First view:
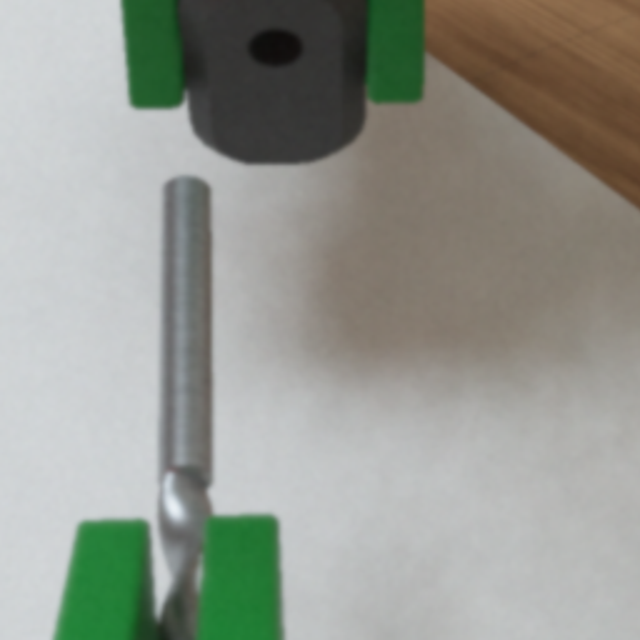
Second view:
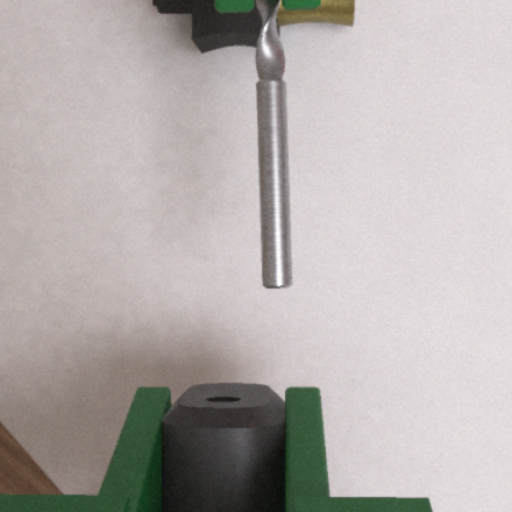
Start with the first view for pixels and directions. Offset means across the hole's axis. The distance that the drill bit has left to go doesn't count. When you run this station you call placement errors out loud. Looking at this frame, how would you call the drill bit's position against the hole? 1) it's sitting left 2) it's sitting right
1
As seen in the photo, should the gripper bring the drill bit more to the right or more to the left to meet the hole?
It should bring it more to the right.
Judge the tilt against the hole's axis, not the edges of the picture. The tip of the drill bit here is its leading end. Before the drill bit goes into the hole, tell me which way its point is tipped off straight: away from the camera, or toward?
Away
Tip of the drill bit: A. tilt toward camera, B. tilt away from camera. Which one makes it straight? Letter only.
A
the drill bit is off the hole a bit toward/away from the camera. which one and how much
away, 0.8 mm
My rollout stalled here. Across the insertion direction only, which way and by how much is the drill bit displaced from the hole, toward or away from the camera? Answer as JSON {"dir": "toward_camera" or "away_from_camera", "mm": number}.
{"dir": "away_from_camera", "mm": 0.8}
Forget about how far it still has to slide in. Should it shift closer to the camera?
Yes
